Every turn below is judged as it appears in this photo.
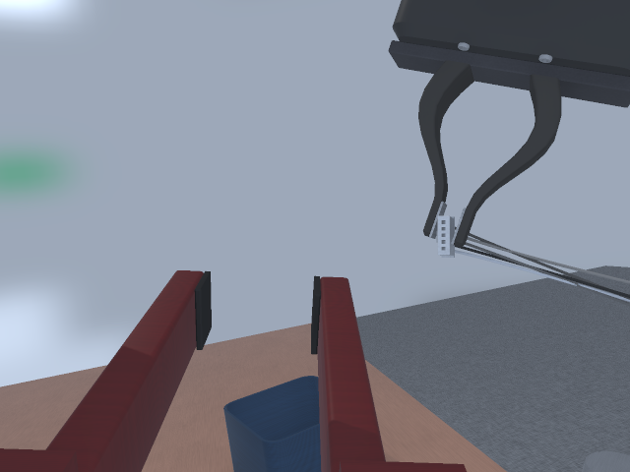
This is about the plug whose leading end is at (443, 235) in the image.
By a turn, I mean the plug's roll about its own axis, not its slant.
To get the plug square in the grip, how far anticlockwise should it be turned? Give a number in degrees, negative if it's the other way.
-19

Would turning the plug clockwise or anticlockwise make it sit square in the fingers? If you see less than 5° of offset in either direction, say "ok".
Clockwise
